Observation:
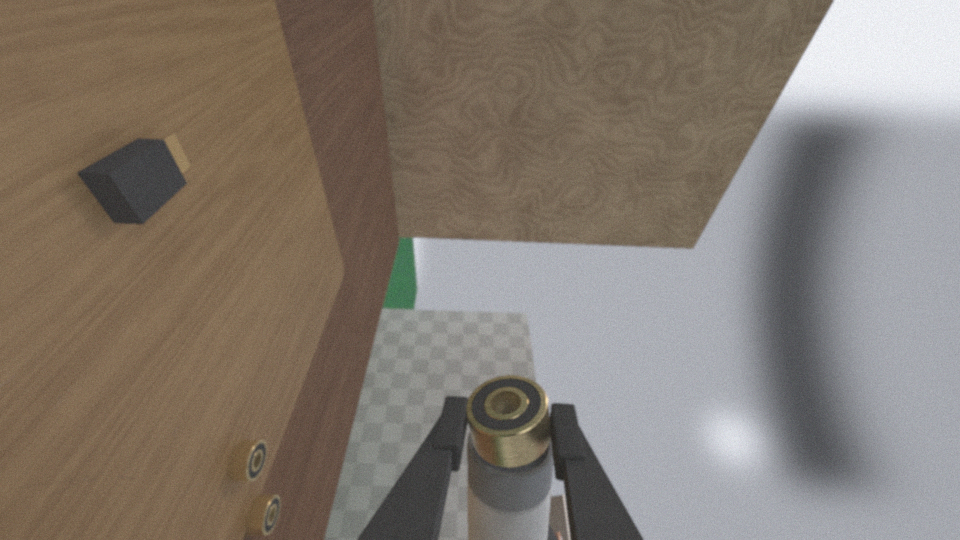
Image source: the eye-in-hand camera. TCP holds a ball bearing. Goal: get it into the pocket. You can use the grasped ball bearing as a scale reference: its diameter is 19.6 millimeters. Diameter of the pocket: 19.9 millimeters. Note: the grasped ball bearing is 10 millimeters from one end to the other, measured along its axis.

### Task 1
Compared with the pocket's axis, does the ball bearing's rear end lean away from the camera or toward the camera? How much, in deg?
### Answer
Toward, 7 degrees
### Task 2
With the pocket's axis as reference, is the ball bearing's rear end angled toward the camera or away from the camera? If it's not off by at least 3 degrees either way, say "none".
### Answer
Toward
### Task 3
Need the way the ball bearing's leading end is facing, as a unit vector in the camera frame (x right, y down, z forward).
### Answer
[0.17, 0.90, 0.40]
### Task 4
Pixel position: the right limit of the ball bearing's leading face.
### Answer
(551, 430)
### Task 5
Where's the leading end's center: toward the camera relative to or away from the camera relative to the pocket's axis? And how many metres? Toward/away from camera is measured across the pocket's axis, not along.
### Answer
Toward, 0.0025 m
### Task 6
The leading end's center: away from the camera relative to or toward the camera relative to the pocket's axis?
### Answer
Toward
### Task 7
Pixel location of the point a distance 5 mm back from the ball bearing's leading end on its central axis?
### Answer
(508, 416)
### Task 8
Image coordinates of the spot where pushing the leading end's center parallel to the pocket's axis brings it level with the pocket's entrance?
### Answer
(510, 448)
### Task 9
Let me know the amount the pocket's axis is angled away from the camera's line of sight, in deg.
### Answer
47 degrees
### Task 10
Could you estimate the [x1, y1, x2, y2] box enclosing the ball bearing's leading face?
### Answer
[472, 402, 551, 467]
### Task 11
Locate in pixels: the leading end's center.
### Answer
(511, 431)
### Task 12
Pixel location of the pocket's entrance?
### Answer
(510, 440)
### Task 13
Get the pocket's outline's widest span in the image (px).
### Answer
78 px
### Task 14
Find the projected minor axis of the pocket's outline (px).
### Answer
58 px
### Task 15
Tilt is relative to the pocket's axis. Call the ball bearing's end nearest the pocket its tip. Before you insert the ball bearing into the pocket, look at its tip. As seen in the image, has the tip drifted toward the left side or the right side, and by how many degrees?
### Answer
The right side, 10 degrees
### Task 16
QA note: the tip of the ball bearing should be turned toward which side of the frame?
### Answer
Left
